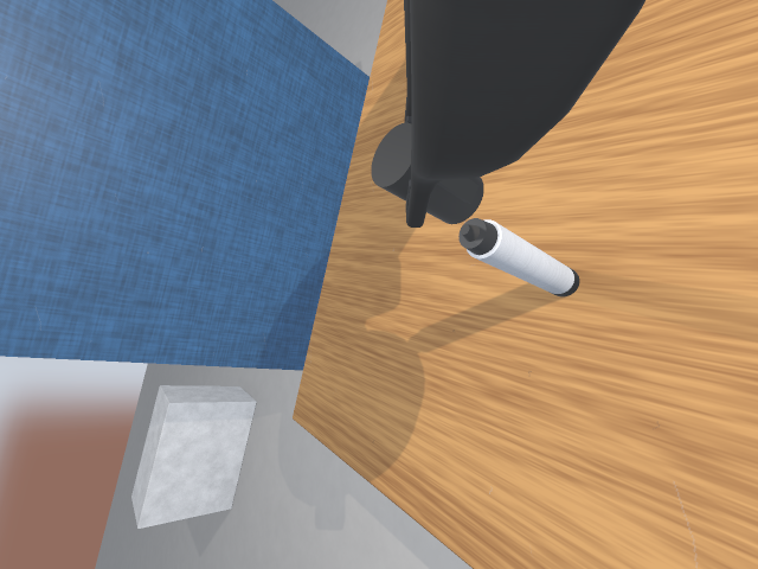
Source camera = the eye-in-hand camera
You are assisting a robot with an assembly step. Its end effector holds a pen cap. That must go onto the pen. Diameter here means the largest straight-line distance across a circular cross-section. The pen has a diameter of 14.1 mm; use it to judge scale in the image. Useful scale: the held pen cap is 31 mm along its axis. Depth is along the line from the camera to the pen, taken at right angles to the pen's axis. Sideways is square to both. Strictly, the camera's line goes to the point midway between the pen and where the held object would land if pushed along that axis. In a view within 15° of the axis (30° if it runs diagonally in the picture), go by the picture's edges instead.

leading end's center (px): [459, 198]
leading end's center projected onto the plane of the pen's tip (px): [494, 219]
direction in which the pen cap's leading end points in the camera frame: [0.74, 0.22, 0.64]

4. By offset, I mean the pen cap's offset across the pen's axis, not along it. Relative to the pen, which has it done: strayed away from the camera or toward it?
toward

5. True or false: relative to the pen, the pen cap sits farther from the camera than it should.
False
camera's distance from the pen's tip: 14.2 cm
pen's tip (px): [464, 229]
